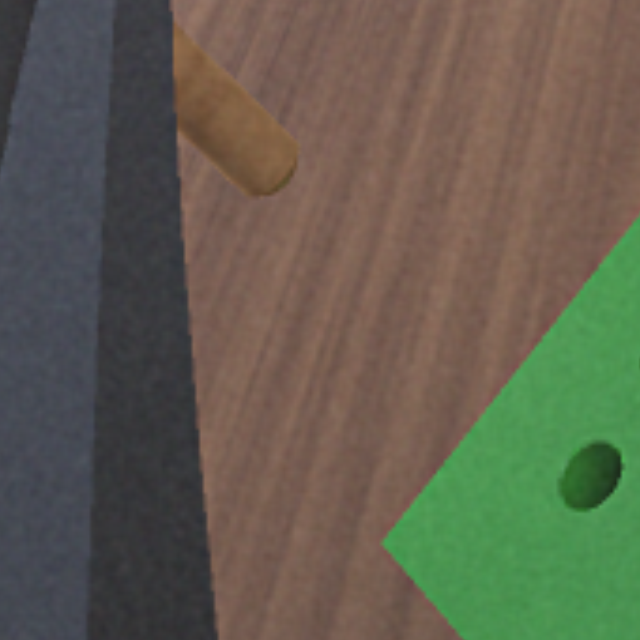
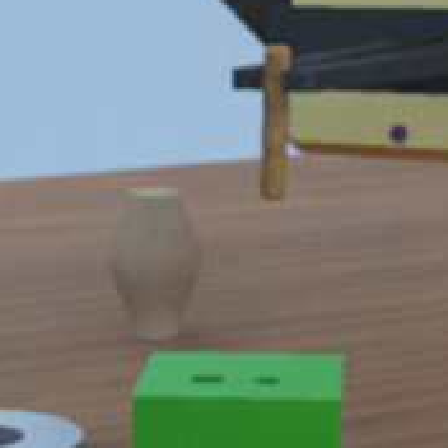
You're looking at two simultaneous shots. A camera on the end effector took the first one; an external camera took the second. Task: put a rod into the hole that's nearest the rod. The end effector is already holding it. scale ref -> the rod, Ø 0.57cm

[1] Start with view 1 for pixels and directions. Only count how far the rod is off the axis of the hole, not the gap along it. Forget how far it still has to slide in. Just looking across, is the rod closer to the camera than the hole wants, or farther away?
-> closer

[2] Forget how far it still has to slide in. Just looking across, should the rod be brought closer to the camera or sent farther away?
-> farther away

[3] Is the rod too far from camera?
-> No

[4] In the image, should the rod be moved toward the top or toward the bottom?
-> Top

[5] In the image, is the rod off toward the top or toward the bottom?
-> Bottom

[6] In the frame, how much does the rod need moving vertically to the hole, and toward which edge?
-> 0.6 mm, toward the top edge
